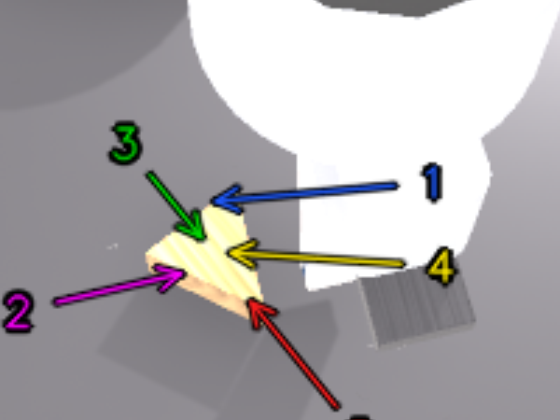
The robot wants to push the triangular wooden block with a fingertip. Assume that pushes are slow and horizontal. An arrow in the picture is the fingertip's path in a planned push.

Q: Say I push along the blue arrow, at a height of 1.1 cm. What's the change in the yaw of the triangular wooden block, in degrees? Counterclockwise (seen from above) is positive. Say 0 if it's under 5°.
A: 38
